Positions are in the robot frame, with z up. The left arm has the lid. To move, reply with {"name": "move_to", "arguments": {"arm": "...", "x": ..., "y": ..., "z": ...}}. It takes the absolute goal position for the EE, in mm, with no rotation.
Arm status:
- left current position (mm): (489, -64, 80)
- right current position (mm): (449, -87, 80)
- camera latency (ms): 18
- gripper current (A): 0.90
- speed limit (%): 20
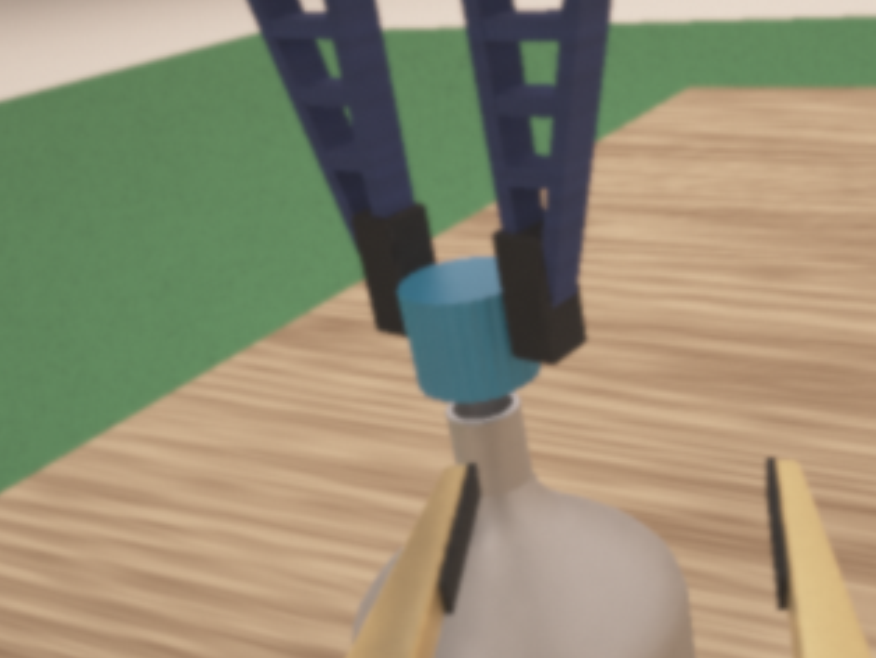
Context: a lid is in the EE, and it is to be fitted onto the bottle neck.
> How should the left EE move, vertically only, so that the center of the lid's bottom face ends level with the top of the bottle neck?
{"name": "move_to", "arguments": {"arm": "left", "x": 489, "y": -64, "z": 71}}
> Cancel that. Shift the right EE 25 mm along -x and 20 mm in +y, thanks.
{"name": "move_to", "arguments": {"arm": "right", "x": 424, "y": -67, "z": 80}}
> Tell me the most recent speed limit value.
20%
